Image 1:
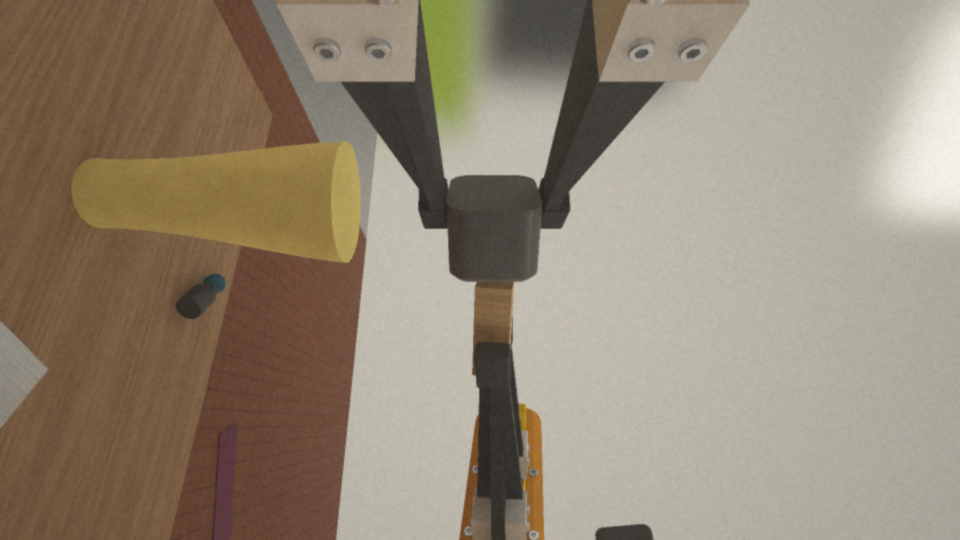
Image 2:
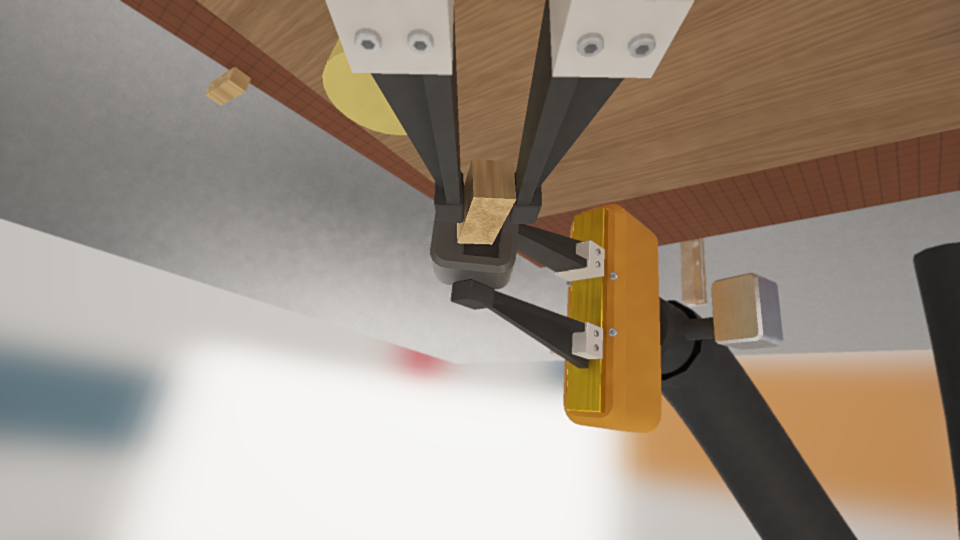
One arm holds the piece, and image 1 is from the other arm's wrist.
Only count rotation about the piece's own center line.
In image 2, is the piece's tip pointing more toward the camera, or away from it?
Away
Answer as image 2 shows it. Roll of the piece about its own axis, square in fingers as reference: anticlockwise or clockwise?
Anticlockwise
